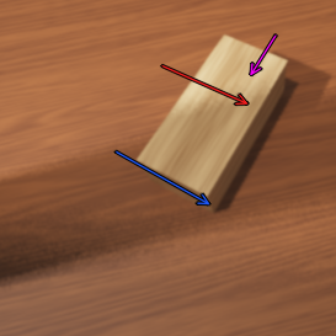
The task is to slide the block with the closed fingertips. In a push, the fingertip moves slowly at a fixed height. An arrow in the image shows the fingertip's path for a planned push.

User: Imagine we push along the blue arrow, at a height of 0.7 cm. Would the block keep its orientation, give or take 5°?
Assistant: No
